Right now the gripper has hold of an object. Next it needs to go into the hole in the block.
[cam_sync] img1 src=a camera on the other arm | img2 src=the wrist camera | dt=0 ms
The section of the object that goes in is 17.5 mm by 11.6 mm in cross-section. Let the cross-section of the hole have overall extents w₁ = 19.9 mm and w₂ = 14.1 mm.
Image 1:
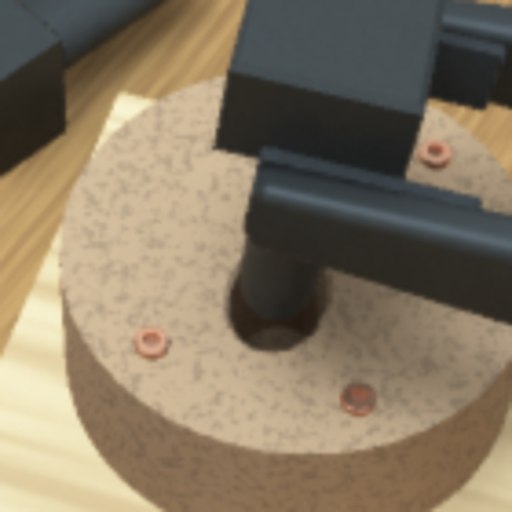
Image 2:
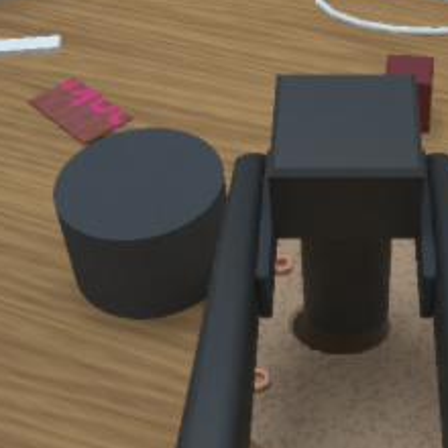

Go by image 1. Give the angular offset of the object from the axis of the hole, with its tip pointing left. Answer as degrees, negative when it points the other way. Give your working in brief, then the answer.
Tip at [278, 273]
50 mm back along its center line: [336, 45]
If it were straight, that would be at [297, 41]
The difference has a component of 38.4 px right
At about 7.93 px/mm, that's 38.4 / 7.93 = 4.8 mm
Its upper end leans asin(4.8 / 50) = 6° that way, so its tip points left
Final answer: 6

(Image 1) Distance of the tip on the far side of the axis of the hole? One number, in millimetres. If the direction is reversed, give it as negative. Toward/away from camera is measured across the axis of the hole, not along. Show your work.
Image 1: tip at [278, 273], hole at [278, 294]
Image 2: tip at [346, 313], hole at [339, 324]
Let g be the gap along the axis, d the offset away from image 1's camera, and s the offset to the right in image 1
s ≈ -0.2 mm
In image 1 it looks 3.0 mm out along the axis: 0.58 g + 0.81 d = 3.0
In image 2 it looks 1.5 mm across the axis (right is positive): 1.0 d + 0.09 s = 1.5
Solving: g = 3.1 mm, d = 1.5 mm
Final answer: 1.5

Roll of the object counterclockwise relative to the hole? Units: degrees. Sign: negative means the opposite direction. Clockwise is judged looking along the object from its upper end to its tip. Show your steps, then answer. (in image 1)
Across its tip, its midline runs from [244, 265] to [313, 281]
Matched to the hole, that would run from [245, 262] to [312, 284]
So it's rolled about 6° counterclockwise
Final answer: 6
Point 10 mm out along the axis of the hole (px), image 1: [282, 253]
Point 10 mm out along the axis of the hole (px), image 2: [338, 292]
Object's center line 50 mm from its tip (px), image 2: [346, 141]
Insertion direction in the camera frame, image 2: [0.01, 0.79, 0.62]
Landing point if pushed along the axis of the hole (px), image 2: [346, 322]
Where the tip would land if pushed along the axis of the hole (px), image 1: [277, 285]

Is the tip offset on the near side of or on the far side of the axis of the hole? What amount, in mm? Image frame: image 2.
Far side, 0.4 mm
